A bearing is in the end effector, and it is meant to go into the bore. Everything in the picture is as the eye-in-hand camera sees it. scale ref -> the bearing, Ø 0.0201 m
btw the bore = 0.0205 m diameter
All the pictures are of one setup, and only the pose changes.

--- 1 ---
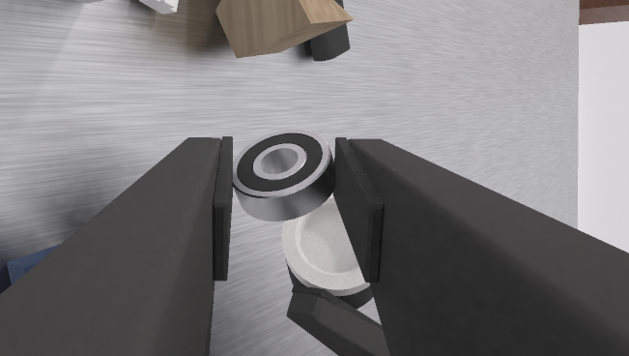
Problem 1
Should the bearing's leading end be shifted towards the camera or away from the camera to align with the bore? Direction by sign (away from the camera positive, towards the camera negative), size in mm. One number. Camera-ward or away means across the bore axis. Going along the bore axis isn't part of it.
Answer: 8

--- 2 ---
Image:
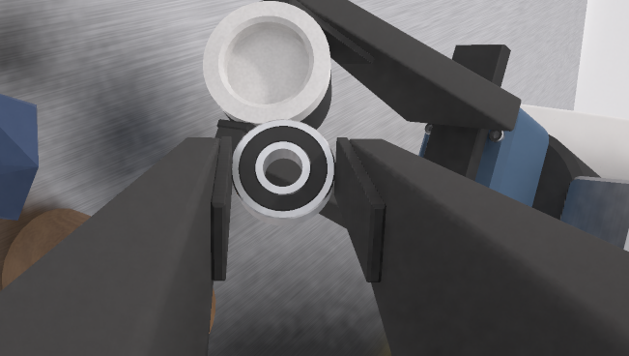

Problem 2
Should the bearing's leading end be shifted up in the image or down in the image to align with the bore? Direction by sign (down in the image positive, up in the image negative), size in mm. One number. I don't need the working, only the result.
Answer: -30

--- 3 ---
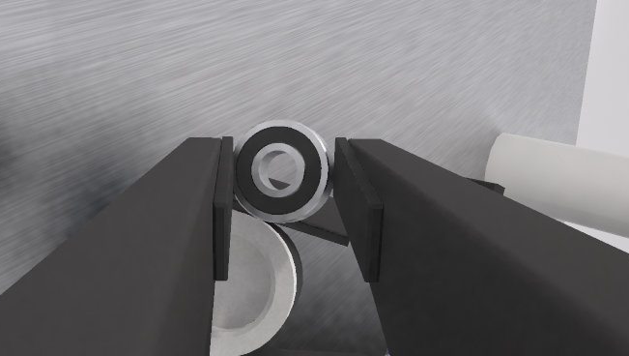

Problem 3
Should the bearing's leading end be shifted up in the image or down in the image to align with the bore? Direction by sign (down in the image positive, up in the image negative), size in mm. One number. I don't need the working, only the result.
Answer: 22

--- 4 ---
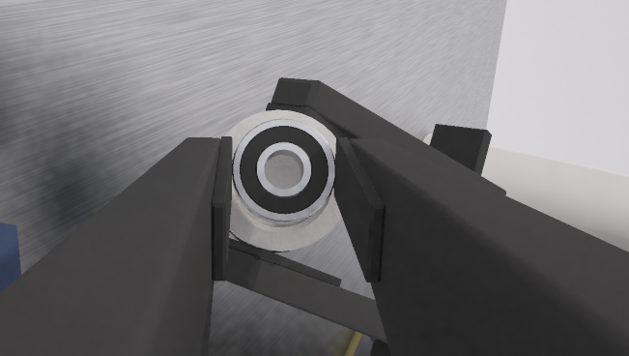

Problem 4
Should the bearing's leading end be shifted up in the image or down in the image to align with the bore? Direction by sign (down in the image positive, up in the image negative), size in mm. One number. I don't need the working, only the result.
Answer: 0

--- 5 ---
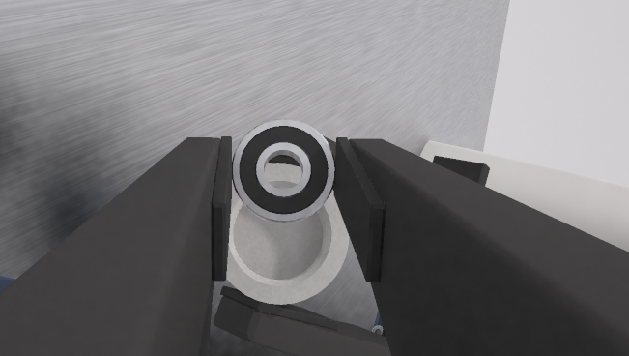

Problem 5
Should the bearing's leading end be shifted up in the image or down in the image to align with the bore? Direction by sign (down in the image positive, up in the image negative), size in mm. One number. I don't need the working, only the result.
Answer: 11

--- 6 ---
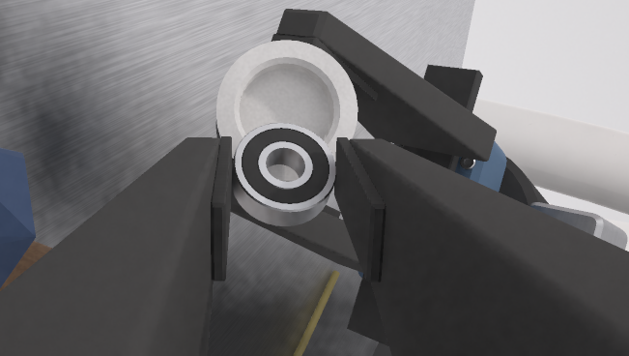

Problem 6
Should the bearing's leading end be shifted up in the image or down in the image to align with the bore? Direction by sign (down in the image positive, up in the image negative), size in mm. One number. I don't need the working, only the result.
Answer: -16

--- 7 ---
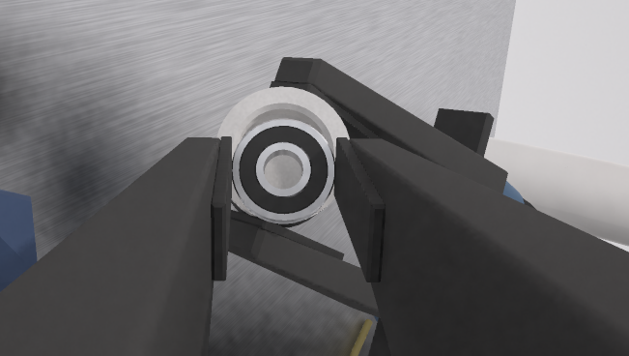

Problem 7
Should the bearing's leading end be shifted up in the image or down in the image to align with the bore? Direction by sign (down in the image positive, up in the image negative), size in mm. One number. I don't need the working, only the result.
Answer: -6
